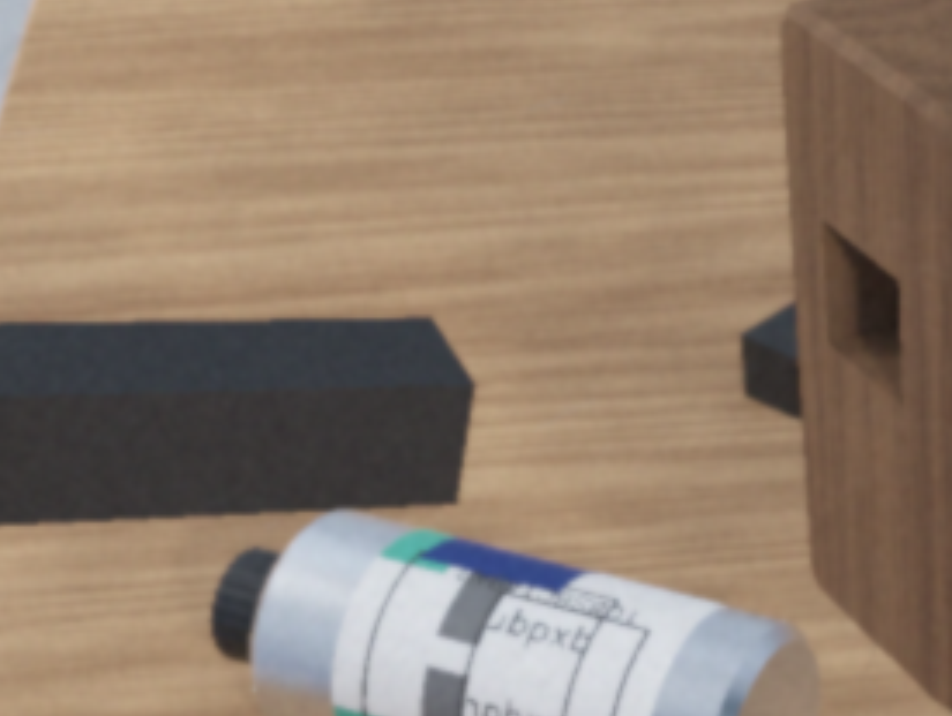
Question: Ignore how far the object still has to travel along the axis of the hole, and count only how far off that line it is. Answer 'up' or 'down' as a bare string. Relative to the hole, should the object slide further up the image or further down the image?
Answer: down

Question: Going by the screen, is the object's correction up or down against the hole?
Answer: The correction is down on the screen.

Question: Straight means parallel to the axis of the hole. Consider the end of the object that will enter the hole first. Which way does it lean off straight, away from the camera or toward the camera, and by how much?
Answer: Away from the camera, 3°

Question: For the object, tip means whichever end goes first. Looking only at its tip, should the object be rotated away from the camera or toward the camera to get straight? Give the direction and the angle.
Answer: Toward the camera, 3°

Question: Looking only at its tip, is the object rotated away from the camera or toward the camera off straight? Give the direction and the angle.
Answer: Away from the camera, 3°

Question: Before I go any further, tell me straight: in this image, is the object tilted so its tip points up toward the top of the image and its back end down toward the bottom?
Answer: No

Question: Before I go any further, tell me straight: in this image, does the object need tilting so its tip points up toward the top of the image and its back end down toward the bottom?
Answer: Yes

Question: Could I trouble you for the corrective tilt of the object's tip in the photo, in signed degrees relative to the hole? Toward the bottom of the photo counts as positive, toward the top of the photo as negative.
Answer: -16°
